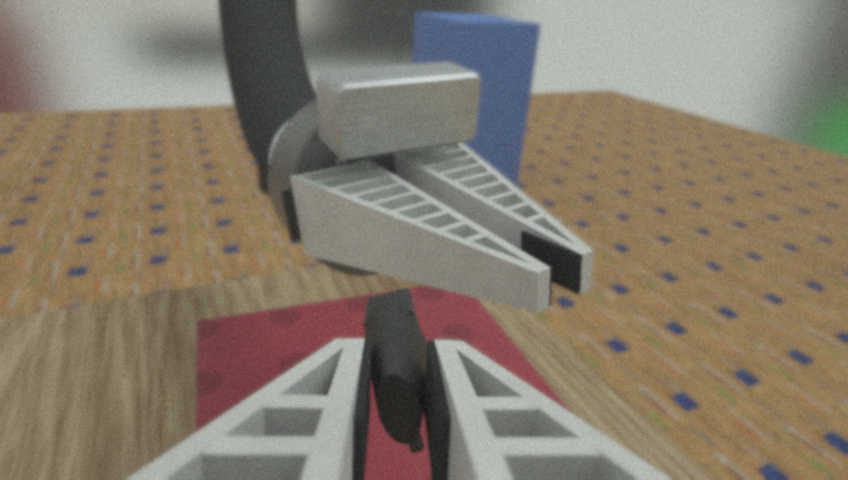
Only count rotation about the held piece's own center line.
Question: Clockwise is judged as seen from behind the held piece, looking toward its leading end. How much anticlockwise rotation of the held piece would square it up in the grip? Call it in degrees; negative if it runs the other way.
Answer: -16
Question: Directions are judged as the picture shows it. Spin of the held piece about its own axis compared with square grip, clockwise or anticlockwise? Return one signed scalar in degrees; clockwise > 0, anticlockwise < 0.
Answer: -16
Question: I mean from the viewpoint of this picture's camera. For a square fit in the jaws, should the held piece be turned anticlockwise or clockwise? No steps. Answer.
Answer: clockwise
